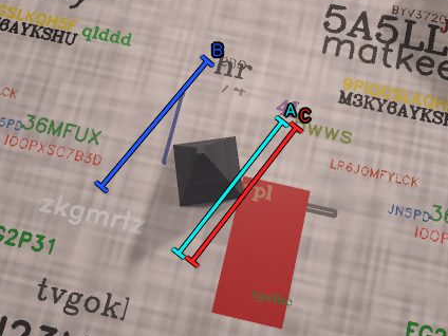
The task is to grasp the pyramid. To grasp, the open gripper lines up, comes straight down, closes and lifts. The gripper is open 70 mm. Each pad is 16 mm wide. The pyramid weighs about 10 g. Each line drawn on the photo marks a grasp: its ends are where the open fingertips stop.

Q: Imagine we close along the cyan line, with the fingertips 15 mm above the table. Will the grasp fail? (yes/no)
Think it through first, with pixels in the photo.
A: Open fingertips: (178, 253) and (282, 121)
Way in: clear.
The fingers overlap it by 11 mm from their tips.
They meet a corner or a slope.
That's too steep for friction to hold.
Answer: yes
